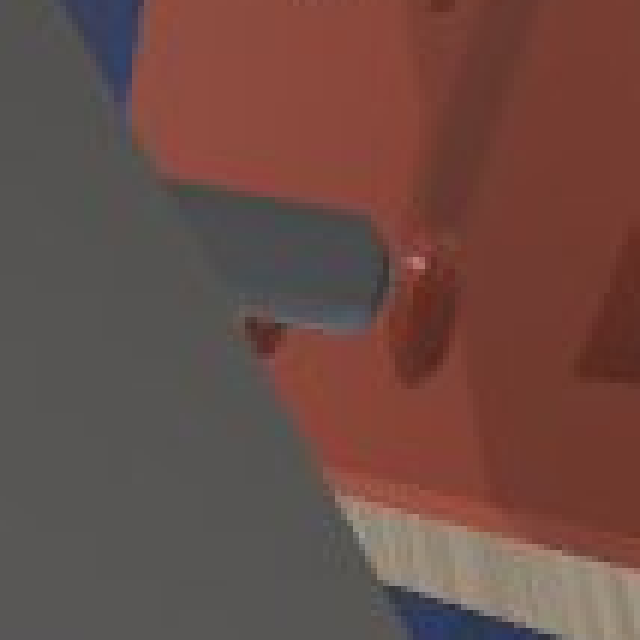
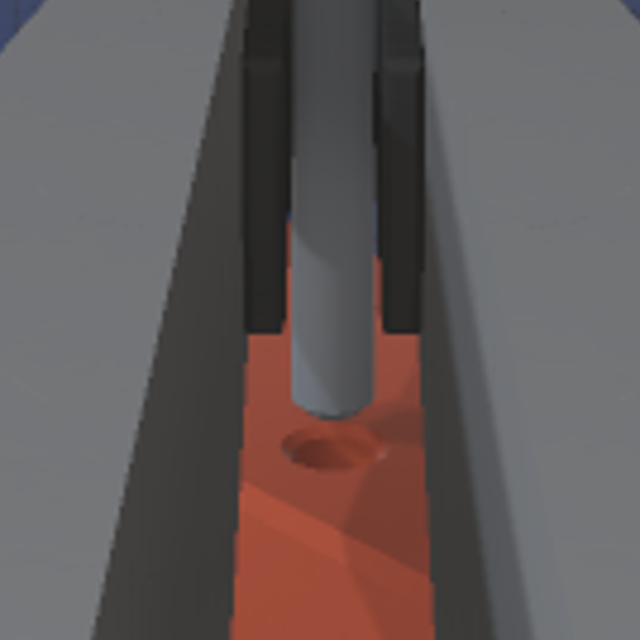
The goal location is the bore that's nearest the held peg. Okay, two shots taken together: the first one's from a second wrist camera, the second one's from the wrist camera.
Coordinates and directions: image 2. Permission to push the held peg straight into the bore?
Not yet. Tilt the held peg's rear end 3 degrees farther from the camera, pivoting on its tip. Shift the held peg 1 mm closer to the camera. Then guide it straight in.
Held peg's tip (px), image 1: [370, 276]
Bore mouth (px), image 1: [423, 307]
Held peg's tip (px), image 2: [333, 407]
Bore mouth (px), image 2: [334, 446]
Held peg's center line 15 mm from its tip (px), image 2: [333, 190]
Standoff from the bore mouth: 2 mm
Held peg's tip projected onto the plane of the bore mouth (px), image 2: [333, 437]
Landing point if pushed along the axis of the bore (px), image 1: [415, 285]
